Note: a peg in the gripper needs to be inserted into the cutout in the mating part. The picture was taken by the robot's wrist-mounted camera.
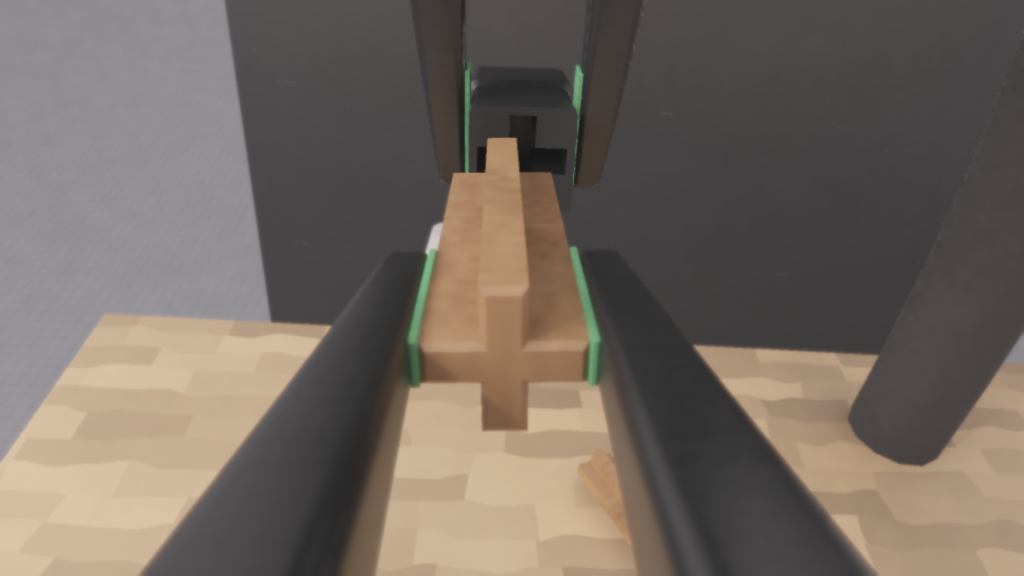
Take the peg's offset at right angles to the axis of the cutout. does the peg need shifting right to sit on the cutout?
yes

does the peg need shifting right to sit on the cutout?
yes

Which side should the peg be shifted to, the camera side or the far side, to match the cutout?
The camera side, 1 mm.

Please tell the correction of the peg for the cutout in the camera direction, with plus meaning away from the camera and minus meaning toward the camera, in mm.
-1 mm

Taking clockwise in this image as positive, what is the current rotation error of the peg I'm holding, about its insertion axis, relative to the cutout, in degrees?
-2°

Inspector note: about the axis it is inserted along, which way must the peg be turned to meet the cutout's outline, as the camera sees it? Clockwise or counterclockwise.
clockwise
